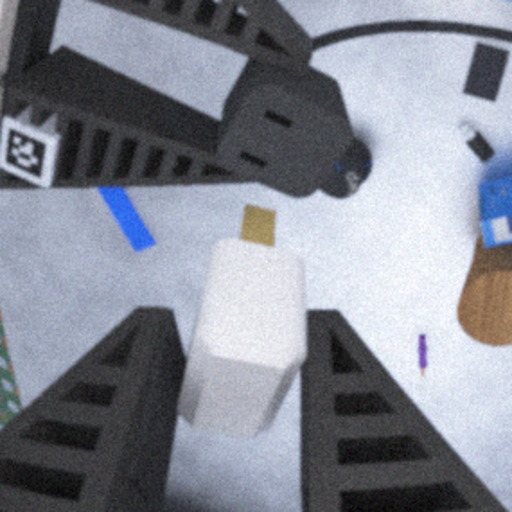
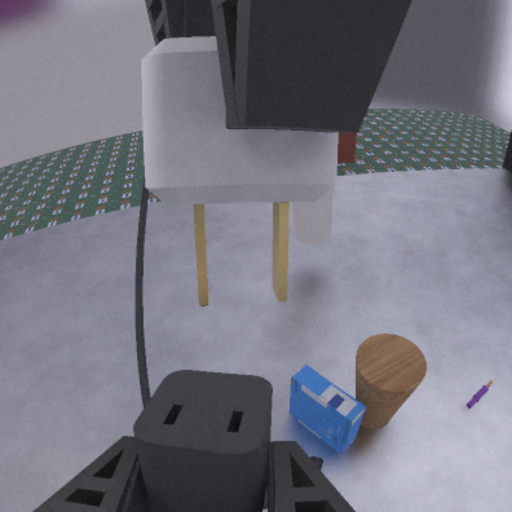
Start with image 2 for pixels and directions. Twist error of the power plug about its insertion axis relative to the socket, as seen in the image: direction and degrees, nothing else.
counterclockwise 14°
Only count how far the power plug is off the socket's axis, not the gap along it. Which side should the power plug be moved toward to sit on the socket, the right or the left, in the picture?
left
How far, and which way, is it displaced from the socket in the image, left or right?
7.6 mm right
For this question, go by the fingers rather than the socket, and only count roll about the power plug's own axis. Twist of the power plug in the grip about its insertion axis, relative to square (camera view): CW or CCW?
CW
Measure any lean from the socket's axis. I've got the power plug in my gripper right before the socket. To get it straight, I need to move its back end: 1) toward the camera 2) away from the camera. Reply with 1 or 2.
2
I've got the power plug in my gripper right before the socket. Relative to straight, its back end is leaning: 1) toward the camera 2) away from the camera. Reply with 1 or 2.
1
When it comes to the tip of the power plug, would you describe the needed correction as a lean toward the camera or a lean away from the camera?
Toward
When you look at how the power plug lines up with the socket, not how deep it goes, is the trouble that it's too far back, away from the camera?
No
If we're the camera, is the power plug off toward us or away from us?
toward us
